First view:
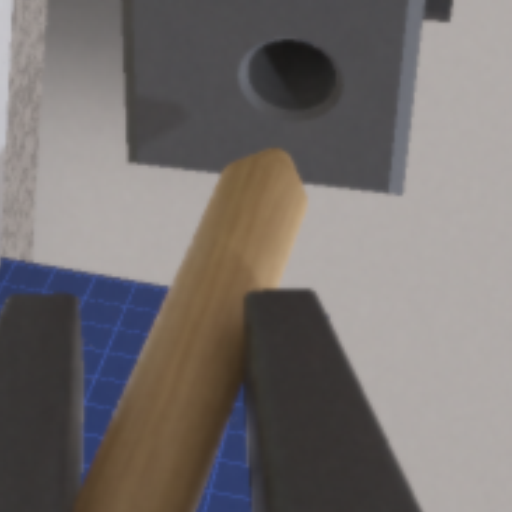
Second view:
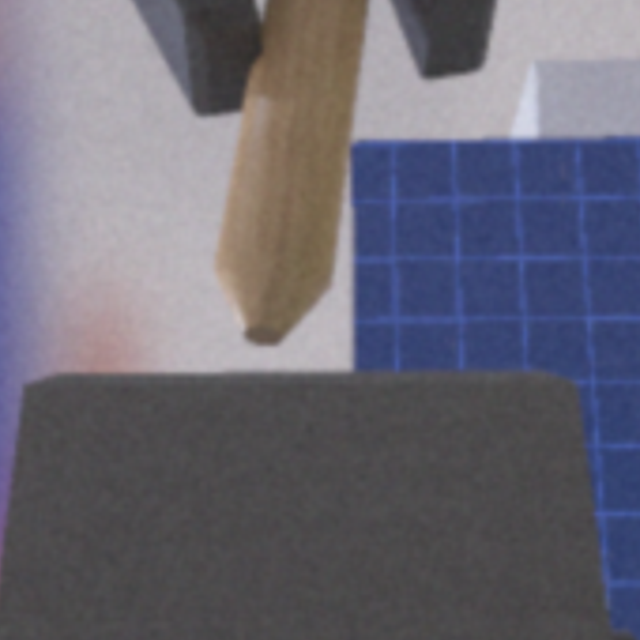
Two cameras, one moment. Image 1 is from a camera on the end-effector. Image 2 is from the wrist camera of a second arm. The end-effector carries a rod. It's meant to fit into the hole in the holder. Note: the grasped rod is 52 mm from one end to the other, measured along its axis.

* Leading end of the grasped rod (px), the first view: [276, 159]
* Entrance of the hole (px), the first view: [290, 80]
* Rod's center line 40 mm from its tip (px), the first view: [159, 446]
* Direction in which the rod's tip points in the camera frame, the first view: [0.32, -0.57, 0.76]
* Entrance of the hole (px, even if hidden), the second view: [259, 456]
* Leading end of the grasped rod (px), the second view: [263, 336]
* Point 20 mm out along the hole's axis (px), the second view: [263, 225]
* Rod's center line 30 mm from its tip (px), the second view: [309, 51]
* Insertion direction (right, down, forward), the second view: [0.00, 0.84, -0.54]
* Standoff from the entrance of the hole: 0.0111 m
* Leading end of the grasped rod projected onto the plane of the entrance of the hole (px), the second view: [261, 469]
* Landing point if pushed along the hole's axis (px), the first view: [289, 96]
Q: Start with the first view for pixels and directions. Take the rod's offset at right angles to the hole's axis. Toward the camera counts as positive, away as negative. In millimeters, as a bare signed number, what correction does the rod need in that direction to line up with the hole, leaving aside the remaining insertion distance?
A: 2.3
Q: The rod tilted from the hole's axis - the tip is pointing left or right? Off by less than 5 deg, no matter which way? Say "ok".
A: Right
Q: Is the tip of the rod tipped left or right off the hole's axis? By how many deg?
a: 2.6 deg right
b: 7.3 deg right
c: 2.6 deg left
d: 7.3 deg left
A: b
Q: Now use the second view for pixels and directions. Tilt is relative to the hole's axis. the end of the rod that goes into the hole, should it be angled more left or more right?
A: right
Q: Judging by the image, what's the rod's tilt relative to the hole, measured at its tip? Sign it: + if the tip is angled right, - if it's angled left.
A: -7.3°
